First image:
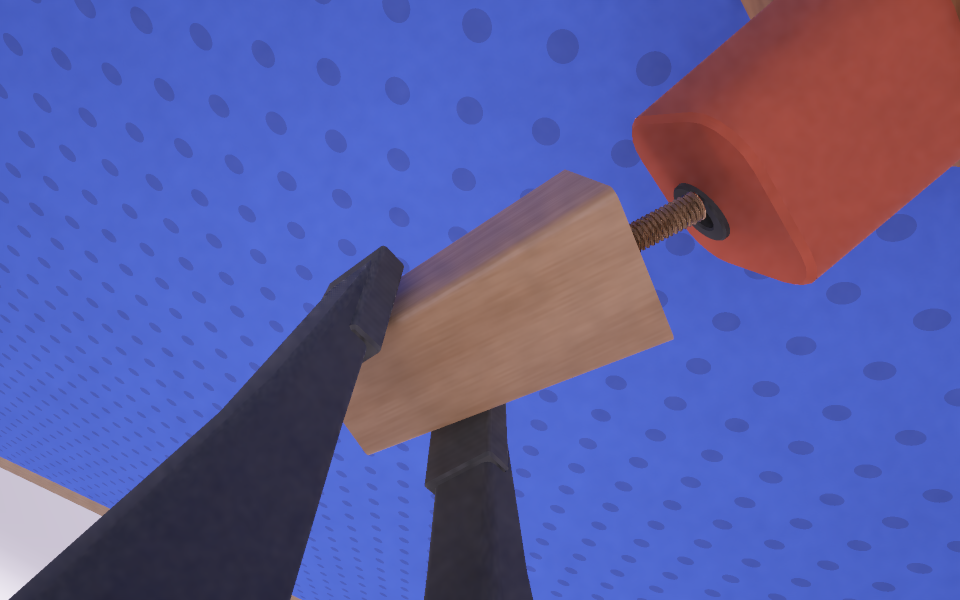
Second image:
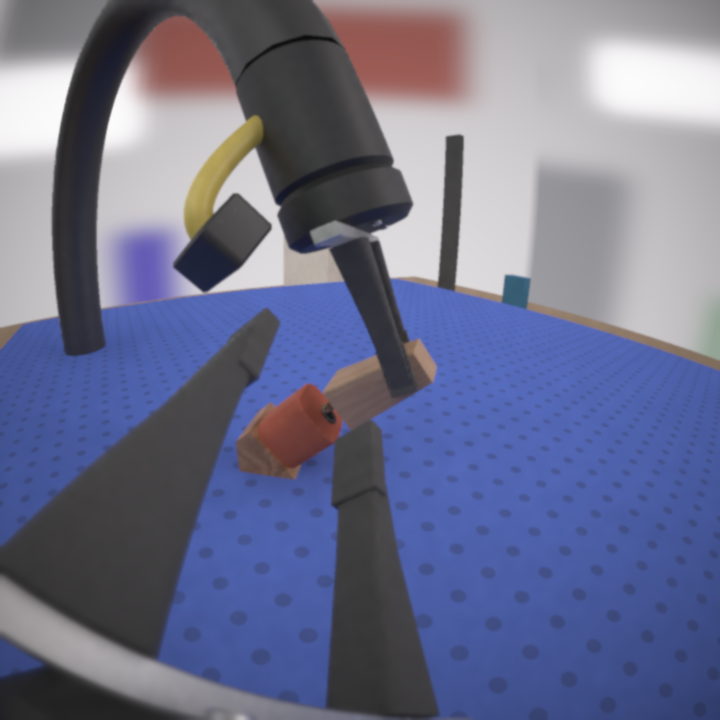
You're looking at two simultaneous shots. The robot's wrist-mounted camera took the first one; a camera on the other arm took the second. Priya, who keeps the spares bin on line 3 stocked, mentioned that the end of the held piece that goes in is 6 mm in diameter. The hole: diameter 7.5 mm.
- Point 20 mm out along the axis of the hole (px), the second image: (353, 397)
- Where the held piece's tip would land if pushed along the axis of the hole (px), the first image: (703, 199)
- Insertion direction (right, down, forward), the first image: [0.76, -0.65, -0.03]
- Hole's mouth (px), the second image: (329, 413)
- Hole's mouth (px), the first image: (697, 214)
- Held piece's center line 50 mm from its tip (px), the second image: (388, 378)
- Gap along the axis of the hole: 0.002 m
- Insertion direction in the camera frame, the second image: [-0.77, 0.56, 0.30]
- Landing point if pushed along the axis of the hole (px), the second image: (322, 410)
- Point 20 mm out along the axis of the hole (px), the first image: (620, 280)
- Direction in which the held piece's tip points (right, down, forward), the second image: [-0.78, 0.41, 0.47]
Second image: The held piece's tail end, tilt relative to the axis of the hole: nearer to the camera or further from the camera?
Nearer
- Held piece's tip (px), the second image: (324, 409)
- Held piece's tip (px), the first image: (697, 205)
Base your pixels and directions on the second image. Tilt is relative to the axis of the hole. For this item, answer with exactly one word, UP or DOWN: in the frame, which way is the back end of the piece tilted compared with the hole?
DOWN
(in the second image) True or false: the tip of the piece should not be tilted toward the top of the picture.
True
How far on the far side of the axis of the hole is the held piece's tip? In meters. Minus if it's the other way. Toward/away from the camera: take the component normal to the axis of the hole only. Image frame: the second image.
-0.006
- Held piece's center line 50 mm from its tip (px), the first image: (459, 328)
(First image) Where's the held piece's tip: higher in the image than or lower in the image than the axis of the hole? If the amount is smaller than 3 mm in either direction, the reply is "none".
none
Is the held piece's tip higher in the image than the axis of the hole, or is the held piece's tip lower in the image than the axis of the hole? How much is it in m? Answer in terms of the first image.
Higher, 0.001 m
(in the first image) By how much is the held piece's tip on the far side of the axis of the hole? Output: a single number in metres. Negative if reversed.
-0.007
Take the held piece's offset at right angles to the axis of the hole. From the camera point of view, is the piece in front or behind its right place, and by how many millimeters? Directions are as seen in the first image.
In front, 7 mm
